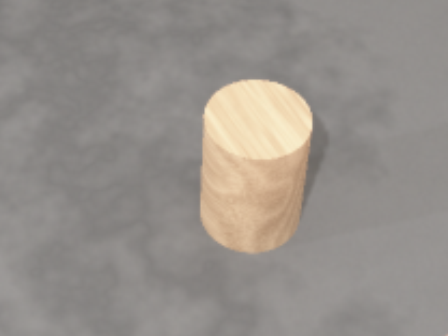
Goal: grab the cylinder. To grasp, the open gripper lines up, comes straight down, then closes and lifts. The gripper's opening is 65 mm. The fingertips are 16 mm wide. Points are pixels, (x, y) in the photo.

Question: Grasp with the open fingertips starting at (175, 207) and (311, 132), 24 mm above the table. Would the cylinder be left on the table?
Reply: No
